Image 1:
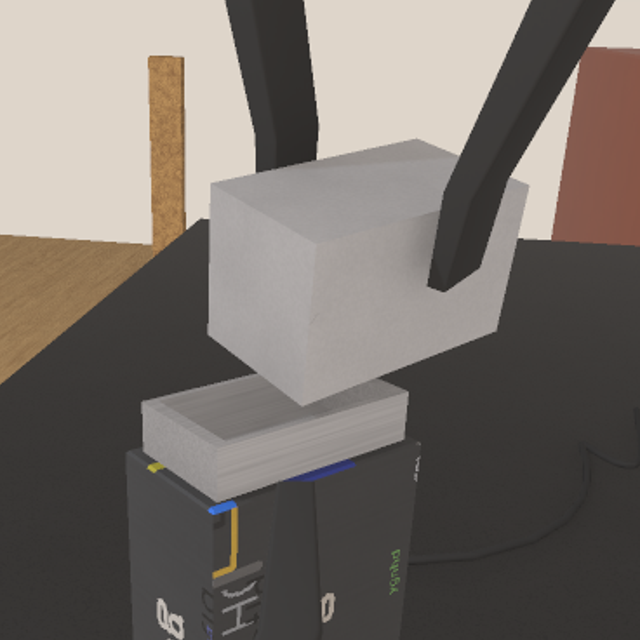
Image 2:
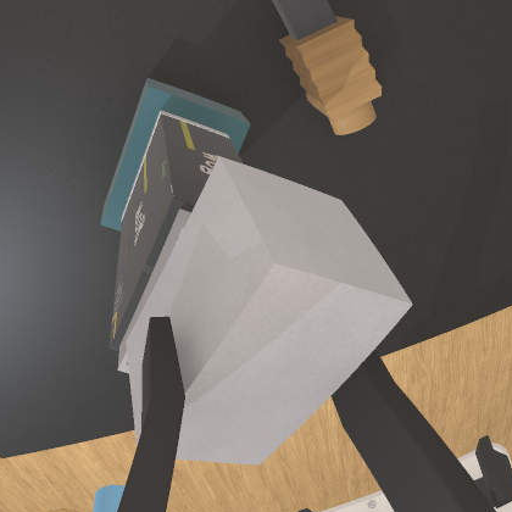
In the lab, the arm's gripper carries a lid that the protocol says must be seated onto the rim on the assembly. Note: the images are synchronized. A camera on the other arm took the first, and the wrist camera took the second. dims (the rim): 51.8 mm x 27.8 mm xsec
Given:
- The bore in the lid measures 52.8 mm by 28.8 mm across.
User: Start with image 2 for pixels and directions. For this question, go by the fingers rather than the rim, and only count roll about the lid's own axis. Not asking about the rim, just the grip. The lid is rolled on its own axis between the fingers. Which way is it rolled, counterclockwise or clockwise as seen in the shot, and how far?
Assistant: Clockwise, 15°
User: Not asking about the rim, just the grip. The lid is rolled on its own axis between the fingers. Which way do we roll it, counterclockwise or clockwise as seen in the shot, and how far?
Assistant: Counterclockwise, 15°
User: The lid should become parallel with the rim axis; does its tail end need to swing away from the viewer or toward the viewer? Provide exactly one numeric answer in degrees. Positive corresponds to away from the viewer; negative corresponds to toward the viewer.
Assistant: -10
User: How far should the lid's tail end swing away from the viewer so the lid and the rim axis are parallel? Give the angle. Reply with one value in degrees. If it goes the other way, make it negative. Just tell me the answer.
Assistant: -10
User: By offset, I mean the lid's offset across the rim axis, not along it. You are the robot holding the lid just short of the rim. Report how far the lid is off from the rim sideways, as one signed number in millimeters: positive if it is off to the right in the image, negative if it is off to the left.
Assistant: +11.4 mm
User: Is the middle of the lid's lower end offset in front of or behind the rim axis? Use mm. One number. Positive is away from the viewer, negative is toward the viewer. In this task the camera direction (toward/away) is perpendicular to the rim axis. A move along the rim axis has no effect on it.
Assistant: -19.2
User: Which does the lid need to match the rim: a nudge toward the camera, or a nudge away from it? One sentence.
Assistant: It needs a nudge away from the camera.
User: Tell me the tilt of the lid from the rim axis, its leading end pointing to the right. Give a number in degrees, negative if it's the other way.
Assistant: -5
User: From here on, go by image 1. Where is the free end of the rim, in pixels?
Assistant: [278, 396]
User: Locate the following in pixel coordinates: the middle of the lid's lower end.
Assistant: [354, 333]
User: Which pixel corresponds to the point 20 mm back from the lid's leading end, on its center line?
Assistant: [364, 252]
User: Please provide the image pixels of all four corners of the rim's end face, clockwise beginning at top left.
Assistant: [141, 401], [326, 356], [408, 391], [217, 448]
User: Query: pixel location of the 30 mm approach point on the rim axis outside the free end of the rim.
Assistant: [283, 259]
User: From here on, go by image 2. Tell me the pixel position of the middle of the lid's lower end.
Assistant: [228, 275]
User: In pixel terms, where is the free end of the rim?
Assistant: [192, 320]
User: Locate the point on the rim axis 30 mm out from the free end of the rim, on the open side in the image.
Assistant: [200, 396]
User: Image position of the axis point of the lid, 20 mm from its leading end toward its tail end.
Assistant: [249, 335]
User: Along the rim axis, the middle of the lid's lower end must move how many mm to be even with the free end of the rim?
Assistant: 10.0 mm
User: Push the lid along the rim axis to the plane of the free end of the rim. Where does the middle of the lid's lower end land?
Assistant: [223, 255]
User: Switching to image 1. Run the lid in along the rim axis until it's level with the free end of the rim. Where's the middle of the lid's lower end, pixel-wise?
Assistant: [351, 375]
